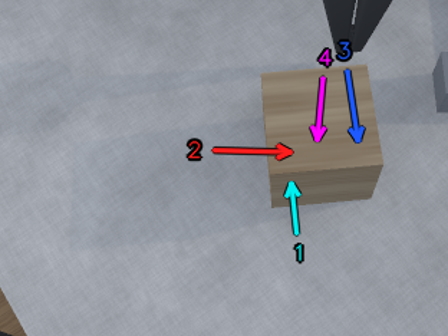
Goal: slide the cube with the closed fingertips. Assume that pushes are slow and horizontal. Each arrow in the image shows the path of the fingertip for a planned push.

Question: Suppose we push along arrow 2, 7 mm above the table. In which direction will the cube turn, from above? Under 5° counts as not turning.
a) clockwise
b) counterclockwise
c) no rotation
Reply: c
